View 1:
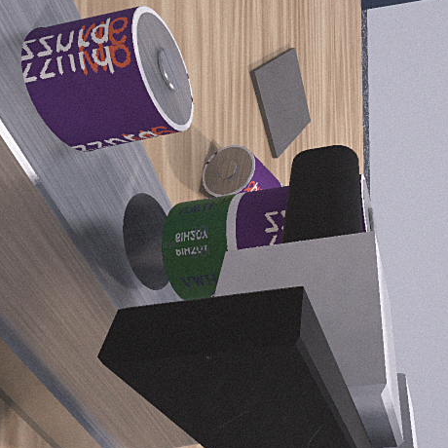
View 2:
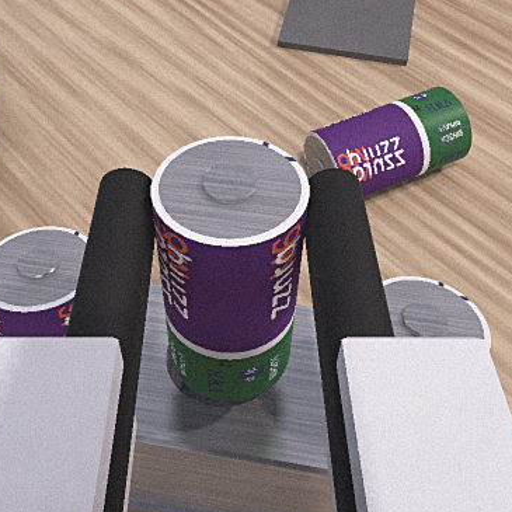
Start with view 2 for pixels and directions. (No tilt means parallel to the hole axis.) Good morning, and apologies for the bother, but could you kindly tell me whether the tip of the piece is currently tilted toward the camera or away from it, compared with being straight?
Away

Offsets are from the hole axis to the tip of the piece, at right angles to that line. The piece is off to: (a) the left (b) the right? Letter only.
b

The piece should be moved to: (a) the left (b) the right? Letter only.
a

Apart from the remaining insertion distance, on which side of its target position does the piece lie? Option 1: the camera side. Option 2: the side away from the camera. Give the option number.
1
